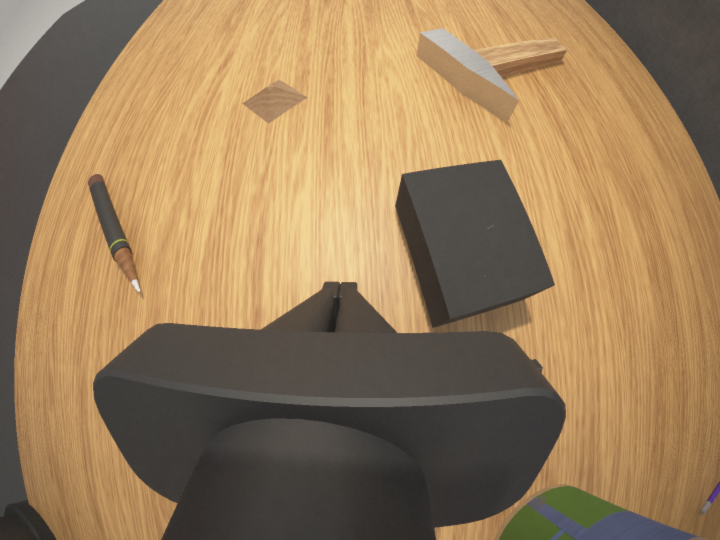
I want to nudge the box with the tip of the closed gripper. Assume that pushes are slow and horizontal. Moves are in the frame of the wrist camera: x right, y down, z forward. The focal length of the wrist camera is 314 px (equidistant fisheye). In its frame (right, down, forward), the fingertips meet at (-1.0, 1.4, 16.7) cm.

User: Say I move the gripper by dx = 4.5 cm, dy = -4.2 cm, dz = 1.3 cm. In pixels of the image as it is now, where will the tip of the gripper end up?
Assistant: (419, 223)

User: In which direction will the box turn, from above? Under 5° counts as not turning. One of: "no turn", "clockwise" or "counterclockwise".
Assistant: clockwise
